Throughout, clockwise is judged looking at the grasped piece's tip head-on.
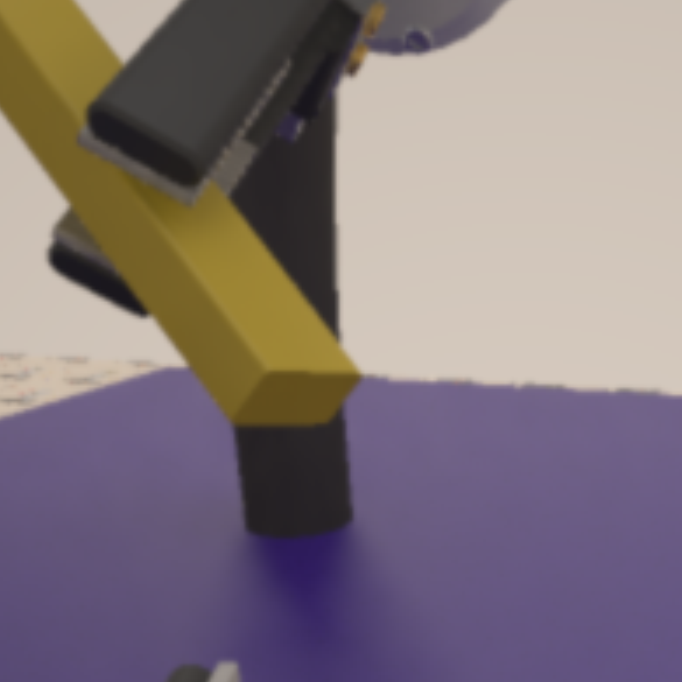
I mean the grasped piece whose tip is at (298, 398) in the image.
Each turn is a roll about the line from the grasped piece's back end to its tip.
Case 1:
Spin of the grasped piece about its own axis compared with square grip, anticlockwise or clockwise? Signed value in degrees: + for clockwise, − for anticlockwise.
16
